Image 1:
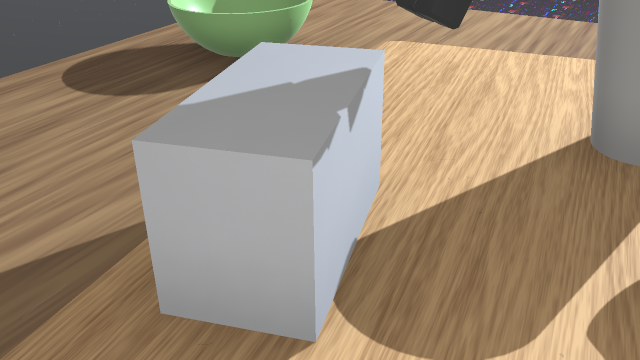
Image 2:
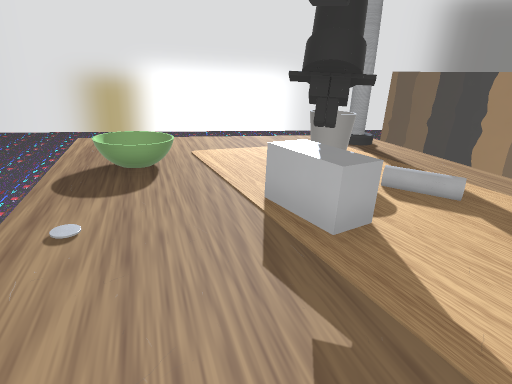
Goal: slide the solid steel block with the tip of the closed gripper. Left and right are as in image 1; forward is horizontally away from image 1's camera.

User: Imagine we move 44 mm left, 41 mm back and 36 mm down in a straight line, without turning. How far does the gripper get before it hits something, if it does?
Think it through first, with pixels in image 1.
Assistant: Path of the gripper's tip: (424, 17) to (321, 135)
Height above the table: 90 mm to 54 mm
After 33 mm, a finger hits the solid steel block at (373, 66).
Answer: About 33 mm
